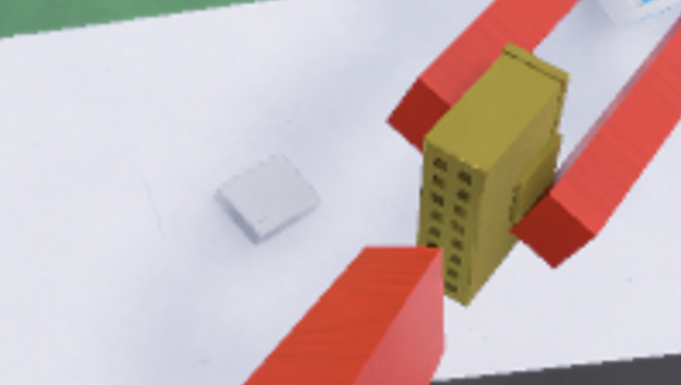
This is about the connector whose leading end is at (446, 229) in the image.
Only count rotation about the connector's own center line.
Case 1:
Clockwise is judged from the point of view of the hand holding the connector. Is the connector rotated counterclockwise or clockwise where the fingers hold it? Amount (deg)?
22 degrees clockwise

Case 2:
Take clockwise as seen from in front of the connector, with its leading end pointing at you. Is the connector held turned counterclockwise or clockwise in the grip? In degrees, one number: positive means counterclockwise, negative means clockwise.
22

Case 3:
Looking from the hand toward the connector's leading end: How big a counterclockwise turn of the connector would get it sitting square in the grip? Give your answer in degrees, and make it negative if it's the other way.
22
